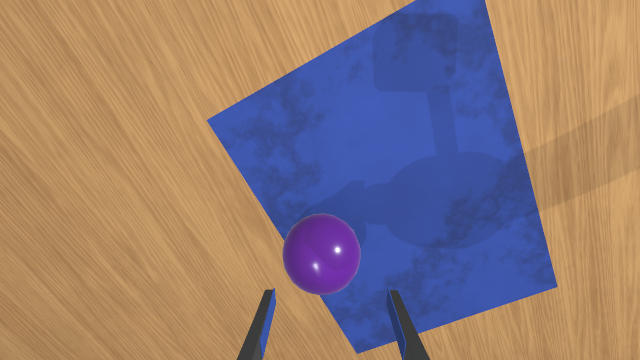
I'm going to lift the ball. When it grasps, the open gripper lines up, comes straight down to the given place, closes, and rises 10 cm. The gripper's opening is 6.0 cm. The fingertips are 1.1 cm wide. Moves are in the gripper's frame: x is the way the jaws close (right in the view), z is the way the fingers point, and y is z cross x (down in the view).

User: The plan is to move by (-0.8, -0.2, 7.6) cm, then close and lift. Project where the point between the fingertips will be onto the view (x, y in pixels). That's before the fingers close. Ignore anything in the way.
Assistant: (318, 223)

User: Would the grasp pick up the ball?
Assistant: No.

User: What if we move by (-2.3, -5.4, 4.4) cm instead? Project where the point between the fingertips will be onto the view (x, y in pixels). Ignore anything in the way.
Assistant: (292, 175)

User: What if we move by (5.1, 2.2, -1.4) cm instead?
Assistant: (431, 351)

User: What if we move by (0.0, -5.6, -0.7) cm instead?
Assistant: (332, 208)

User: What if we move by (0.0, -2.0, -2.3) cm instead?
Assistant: (332, 301)
